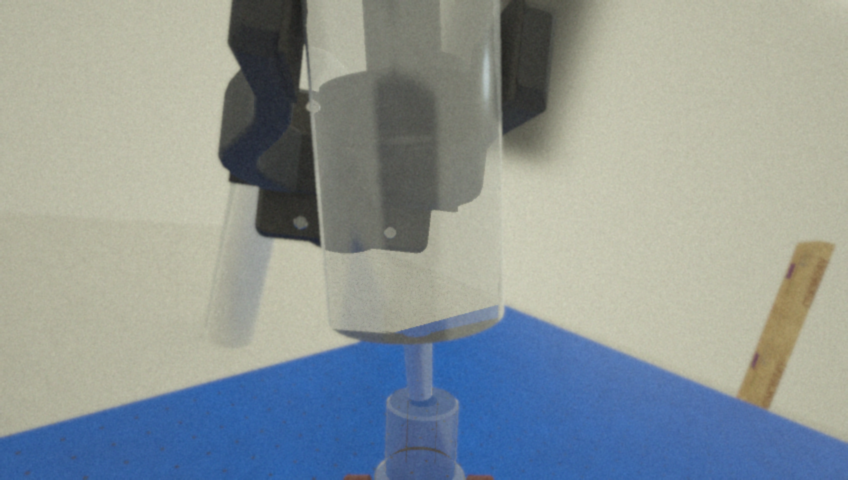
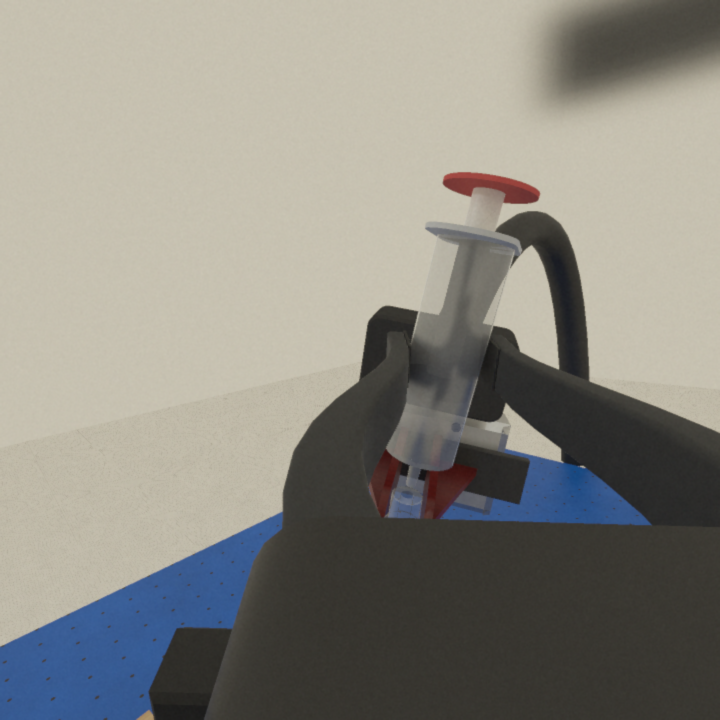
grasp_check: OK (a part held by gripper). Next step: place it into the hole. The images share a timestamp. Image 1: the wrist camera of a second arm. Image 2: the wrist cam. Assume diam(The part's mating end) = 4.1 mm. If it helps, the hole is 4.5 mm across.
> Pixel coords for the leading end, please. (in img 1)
(420, 394)

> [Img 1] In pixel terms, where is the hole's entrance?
(422, 400)

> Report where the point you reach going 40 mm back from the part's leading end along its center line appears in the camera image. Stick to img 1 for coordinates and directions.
(405, 99)

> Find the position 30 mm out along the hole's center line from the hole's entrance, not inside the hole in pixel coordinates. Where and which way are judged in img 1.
(430, 197)

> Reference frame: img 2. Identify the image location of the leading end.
(410, 485)

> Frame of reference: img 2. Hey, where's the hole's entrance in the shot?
(407, 494)

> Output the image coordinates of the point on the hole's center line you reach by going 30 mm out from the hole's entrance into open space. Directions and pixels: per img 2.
(421, 414)

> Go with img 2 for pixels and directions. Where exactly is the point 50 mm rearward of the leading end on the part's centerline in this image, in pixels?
(447, 347)

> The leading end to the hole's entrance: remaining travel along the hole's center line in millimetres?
2.1 mm

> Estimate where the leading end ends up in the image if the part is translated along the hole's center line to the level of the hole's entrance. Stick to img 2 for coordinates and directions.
(409, 490)

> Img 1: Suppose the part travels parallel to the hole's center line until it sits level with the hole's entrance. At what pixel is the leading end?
(419, 409)

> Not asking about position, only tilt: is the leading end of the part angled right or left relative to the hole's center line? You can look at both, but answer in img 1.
right

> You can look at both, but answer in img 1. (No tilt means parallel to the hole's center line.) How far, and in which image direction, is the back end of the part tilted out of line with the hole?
5° to the left

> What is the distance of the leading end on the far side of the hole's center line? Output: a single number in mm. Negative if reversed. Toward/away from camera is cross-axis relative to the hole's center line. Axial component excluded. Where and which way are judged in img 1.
-2.9

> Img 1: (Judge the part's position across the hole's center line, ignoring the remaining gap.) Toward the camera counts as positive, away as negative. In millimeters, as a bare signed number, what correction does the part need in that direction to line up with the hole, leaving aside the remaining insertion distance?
-2.9

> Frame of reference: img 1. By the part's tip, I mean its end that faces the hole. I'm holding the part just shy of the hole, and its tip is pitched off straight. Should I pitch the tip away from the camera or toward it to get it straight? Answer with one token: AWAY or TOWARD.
TOWARD

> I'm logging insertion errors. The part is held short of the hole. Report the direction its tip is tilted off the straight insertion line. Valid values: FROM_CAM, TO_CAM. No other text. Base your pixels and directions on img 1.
FROM_CAM

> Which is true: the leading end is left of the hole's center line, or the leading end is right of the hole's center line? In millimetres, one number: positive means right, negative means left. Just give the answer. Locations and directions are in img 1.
-0.4

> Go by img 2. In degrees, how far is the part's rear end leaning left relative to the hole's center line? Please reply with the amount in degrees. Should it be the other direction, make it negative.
-5

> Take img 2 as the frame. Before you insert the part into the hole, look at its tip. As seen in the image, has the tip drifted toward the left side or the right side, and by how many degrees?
The left side, 5 degrees
